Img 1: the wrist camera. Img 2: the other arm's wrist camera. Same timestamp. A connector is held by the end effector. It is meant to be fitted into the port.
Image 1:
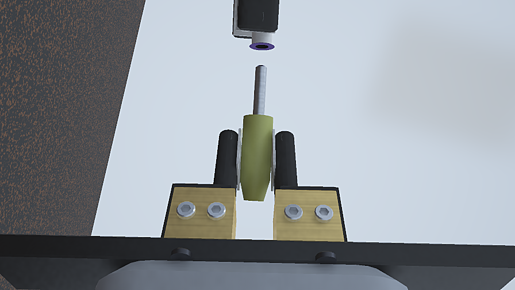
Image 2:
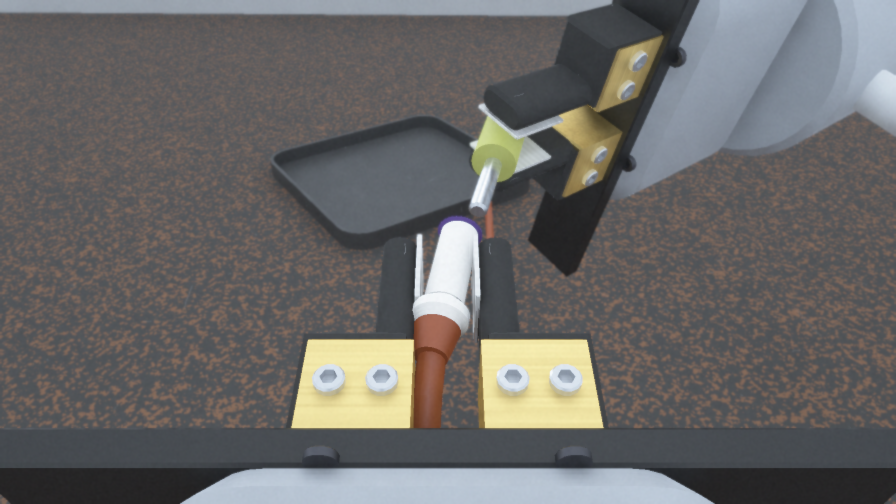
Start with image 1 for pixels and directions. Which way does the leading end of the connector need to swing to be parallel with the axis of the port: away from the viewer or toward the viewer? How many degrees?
toward, 4°
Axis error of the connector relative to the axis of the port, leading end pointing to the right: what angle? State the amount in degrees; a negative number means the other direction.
2
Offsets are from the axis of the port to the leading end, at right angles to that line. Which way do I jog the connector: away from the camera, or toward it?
away
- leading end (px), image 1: x=261, y=66
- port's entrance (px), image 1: x=261, y=46
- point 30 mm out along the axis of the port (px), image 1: x=260, y=131
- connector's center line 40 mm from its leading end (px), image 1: x=254, y=182
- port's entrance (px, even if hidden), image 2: x=459, y=233
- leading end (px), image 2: x=477, y=211
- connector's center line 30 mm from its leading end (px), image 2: x=503, y=135
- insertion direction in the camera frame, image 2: [-0.17, 0.70, -0.70]
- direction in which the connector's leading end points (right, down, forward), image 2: [-0.24, 0.65, -0.72]
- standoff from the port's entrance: 0.0076 m
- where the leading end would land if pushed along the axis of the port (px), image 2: x=472, y=236
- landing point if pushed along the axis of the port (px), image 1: x=261, y=44
